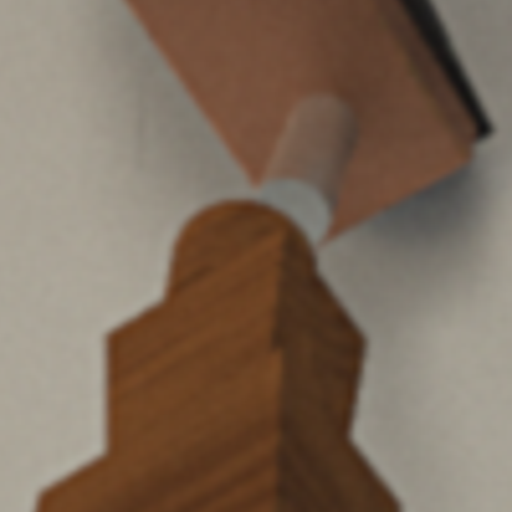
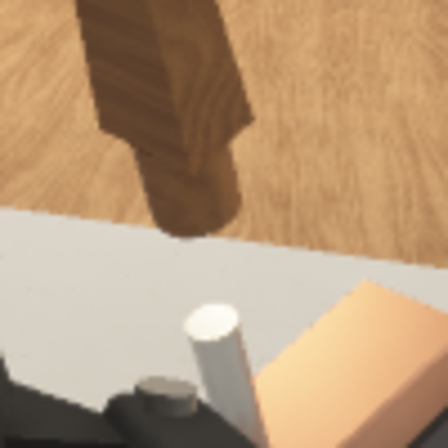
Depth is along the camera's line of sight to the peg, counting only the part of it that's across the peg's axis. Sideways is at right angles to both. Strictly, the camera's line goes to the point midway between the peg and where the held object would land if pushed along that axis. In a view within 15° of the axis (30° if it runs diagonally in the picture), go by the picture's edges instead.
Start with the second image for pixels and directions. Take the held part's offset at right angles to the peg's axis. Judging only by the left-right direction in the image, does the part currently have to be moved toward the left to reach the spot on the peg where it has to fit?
Yes

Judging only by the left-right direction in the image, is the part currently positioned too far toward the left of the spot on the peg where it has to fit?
No

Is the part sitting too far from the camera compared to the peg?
Yes

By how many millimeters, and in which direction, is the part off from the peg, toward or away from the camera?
2 mm away from the camera

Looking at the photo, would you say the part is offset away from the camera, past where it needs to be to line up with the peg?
Yes

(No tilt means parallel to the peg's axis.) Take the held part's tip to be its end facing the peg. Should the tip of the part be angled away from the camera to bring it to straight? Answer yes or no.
no

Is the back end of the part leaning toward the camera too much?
Yes

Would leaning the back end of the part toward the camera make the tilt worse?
Yes
